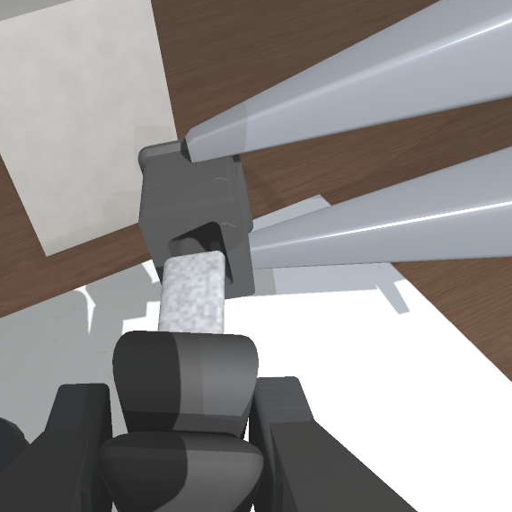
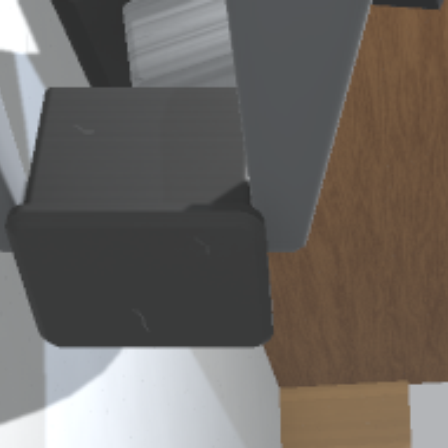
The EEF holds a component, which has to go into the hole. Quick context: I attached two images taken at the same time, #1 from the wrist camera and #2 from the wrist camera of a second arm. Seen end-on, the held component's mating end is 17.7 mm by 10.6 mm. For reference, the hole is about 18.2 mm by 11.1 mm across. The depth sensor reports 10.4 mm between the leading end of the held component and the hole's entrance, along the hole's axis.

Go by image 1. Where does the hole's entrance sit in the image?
(200, 258)

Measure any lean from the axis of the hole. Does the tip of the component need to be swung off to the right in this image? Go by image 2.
No.

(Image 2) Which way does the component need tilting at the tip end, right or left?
Left

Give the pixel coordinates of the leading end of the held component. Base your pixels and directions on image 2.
(207, 98)

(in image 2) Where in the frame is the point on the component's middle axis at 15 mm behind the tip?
(196, 36)

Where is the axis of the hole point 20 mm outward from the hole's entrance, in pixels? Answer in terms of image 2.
(172, 50)

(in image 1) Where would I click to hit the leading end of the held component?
(194, 277)

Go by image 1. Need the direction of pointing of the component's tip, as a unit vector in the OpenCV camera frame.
[0.04, -0.79, 0.61]

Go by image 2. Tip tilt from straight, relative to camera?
7.4° toward the camera.

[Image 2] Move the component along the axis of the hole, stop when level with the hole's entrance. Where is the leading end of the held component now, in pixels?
(202, 152)

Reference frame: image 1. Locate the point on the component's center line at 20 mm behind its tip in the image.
(188, 379)

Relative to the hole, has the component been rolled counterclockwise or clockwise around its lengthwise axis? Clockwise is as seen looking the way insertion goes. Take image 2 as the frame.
Clockwise

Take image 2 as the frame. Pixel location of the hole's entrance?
(161, 151)

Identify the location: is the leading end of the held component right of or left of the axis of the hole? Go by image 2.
Right

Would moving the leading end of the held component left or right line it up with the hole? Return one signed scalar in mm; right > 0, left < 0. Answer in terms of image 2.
-5.2

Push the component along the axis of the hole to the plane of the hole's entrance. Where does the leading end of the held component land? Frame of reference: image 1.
(193, 239)

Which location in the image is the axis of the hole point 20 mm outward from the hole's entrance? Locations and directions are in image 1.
(201, 336)
